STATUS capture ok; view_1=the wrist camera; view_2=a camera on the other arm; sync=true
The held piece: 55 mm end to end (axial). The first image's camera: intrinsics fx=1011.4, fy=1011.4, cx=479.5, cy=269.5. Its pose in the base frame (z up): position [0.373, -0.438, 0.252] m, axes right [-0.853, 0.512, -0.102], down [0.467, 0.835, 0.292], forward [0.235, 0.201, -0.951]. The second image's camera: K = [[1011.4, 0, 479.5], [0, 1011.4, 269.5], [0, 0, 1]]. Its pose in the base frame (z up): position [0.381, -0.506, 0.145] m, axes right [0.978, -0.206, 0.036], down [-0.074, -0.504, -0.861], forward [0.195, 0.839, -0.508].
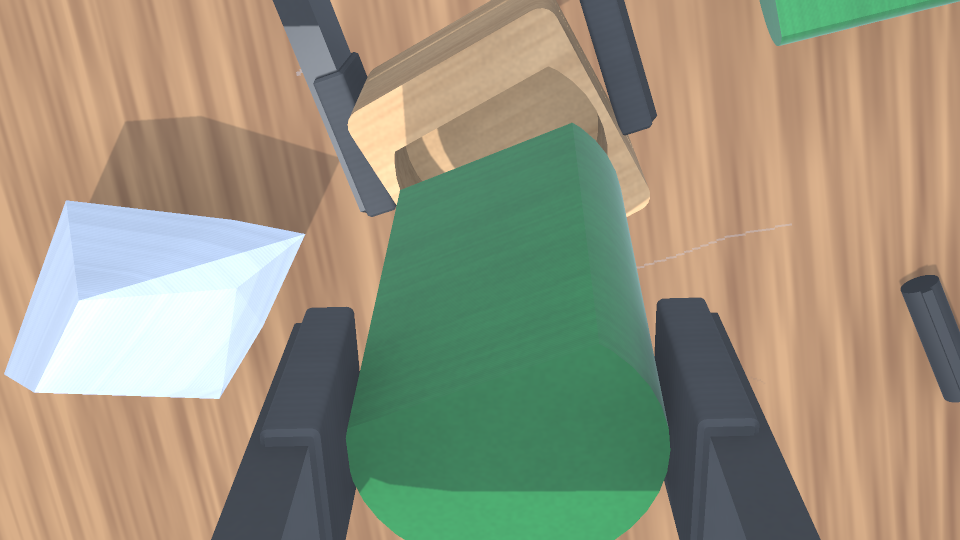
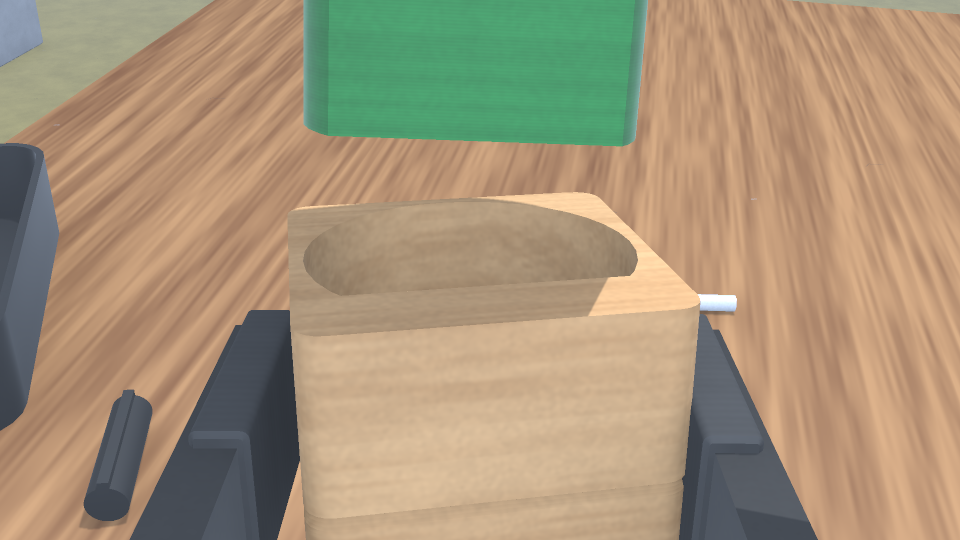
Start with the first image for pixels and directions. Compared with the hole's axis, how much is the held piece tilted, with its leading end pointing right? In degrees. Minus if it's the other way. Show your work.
Leading end at x=509, y=210
50 mm back along its center line: x=507, y=427
If it were straight, that would be at x=516, y=390
The difference has a component of 9.5 px left
At about 9.44 px/mm, that's 9.5 / 9.44 = 1.0 mm
Its back end leans asin(1.0 / 50) = 1° that way, so its leading end points right
Answer: 1
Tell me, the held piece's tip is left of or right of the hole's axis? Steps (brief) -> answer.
Leading end at x=509, y=210, hole at x=501, y=161
Gap along the axis ≈ 12.1 mm
Pushed straight in, it lands at x=509, y=182
Its miss has a component of 7.5 px right
Scale that way ≈ 6.27 px/mm
Offset = 7.5 / 6.27 = 1.2 mm
Answer: right
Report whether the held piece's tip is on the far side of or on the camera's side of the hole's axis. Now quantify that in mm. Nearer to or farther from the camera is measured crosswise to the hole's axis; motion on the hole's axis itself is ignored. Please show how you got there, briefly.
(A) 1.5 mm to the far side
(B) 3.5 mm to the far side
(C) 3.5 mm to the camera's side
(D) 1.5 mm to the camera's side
The first image: leading end at x=509, y=210, hole at x=501, y=161
The second image: leading end at x=469, y=126, hole at x=470, y=250
Let g be the gap along the axis, d the offset away from the first image's camera, and s the offset to the right in the first image
s ≈ 1.2 mm
In the first image it looks 7.3 mm out along the axis: 0.33 g + 0.94 d - 0.01 s = 7.3
In the second image it looks 12.6 mm out along the axis: 0.94 g + 0.32 d + 0.11 s = 12.6
Solving: g = 12.1 mm, d = 3.5 mm
Answer: B
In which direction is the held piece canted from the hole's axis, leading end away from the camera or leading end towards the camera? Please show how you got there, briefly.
Leading end at x=509, y=210
50 mm back along its center line: x=507, y=427
If it were straight, that would be at x=516, y=390
The difference has a component of 38.0 px away from the camera
At about 7.97 px/mm, that's 38.0 / 7.97 = 4.8 mm
Its back end leans asin(4.8 / 50) = 6° that way, so its leading end points towards the camera
Answer: towards
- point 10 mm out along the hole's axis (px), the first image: x=501, y=183
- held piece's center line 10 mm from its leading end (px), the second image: x=474, y=25
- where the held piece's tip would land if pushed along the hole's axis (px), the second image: x=470, y=238
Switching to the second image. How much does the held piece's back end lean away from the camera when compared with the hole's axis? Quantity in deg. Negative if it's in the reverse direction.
5
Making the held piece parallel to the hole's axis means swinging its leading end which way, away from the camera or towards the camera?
away
